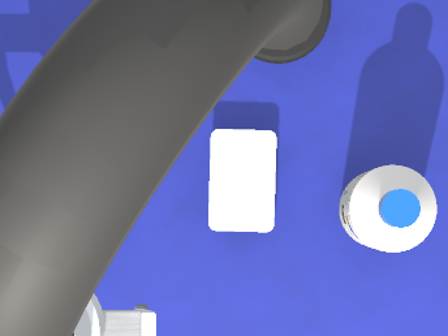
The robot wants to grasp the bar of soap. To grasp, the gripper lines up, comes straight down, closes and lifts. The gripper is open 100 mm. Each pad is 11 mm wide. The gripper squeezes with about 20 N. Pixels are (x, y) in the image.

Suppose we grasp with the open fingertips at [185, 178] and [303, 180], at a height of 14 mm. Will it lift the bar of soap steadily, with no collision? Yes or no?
Yes
